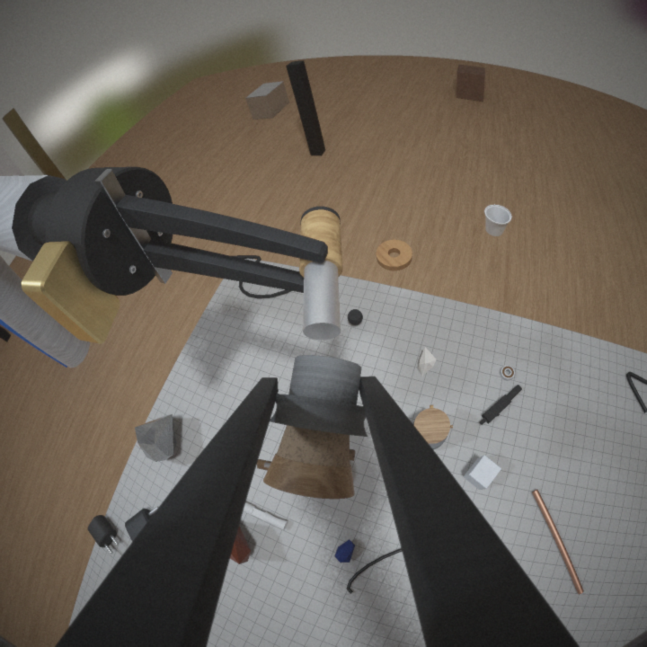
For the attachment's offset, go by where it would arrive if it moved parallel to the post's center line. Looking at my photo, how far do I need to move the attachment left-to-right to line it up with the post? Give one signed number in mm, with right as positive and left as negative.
-2.4 mm

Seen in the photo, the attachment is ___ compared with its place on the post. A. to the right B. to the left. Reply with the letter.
A

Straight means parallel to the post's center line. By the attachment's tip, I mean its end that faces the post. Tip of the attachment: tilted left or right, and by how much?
Right by 10°

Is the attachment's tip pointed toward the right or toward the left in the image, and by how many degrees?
Toward the right, 10°

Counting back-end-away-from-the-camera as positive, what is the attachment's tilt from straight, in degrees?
12 degrees

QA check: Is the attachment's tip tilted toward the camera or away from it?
The tip is tilted 12° toward the camera.

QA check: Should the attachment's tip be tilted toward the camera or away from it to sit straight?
The tip should be tilted 12° away from the camera.
